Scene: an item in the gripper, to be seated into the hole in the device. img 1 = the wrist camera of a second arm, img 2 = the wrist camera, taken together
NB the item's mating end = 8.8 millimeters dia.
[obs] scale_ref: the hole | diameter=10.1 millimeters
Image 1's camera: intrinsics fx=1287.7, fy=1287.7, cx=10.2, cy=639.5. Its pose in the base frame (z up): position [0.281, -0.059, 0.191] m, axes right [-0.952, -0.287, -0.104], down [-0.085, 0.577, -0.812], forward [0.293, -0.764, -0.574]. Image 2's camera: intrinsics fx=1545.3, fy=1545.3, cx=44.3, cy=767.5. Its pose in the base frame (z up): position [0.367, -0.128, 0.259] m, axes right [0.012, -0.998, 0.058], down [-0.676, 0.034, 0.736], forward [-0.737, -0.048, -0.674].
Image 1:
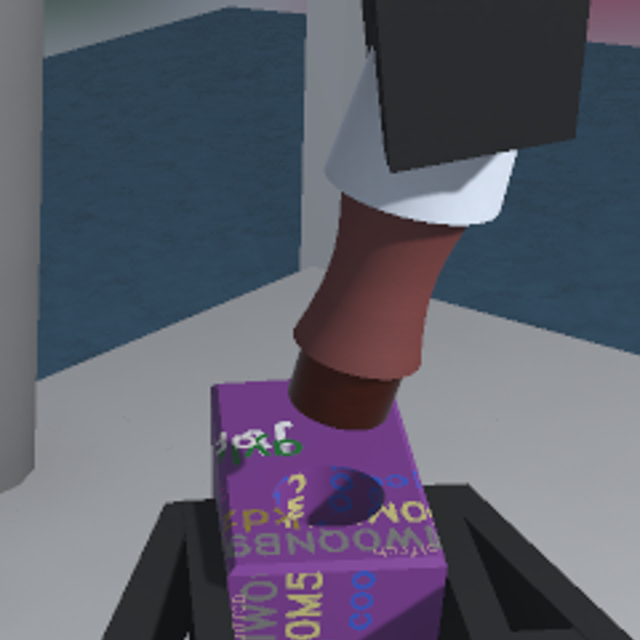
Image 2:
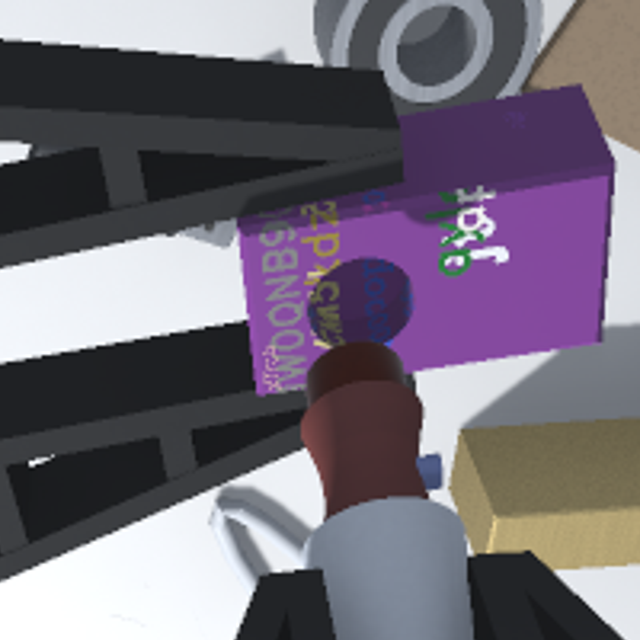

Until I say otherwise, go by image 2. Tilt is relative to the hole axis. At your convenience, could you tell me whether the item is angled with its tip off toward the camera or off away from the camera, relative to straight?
Toward
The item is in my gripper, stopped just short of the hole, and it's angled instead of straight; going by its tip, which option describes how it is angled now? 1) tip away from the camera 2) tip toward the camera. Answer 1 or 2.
2
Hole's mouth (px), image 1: [328, 495]
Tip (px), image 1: [336, 405]
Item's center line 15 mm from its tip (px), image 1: [393, 239]
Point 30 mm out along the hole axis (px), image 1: [347, 175]
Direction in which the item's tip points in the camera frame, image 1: [-0.14, 0.76, 0.64]
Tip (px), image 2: [353, 373]
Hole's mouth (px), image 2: [361, 305]
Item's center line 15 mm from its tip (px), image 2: [376, 507]
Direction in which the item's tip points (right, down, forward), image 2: [-0.04, -0.88, 0.47]
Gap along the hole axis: 10.7 mm
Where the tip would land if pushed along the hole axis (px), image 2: [341, 308]
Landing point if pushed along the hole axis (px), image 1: [330, 506]
